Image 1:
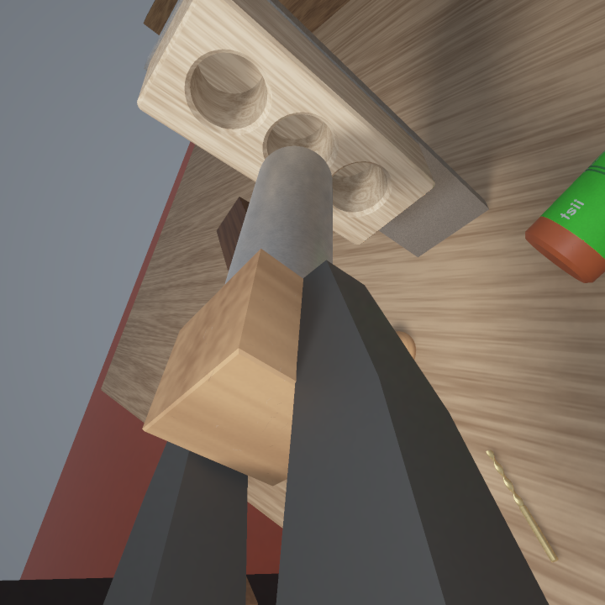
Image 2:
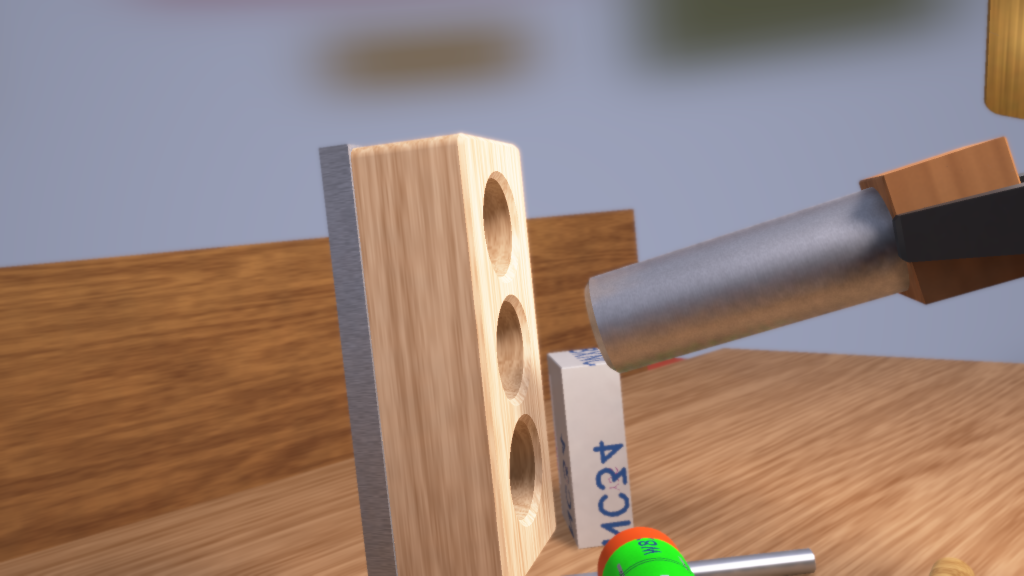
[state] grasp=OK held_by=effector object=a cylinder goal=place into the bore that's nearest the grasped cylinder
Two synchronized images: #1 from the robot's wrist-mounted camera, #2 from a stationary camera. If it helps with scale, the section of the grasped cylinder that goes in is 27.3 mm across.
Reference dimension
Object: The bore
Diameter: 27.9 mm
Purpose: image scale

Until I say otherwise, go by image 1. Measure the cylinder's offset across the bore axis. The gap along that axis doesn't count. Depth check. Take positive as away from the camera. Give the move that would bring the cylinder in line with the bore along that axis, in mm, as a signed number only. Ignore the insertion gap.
+3.6
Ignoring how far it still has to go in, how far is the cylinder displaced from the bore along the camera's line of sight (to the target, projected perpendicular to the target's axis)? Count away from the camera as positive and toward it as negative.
-3.6 mm
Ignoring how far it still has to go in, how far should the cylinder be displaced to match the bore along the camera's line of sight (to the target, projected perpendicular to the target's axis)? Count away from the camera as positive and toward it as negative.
+3.6 mm
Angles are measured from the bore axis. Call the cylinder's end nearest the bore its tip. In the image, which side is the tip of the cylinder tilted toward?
Right
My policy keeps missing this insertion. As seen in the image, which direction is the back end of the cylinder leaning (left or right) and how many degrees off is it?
Left, 6 degrees
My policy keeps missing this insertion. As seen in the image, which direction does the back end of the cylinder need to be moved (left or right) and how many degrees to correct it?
Right, 6 degrees
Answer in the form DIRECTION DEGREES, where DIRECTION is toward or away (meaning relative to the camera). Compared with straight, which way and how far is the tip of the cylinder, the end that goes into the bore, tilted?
away 12
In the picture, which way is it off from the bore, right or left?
left
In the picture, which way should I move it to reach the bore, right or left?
right
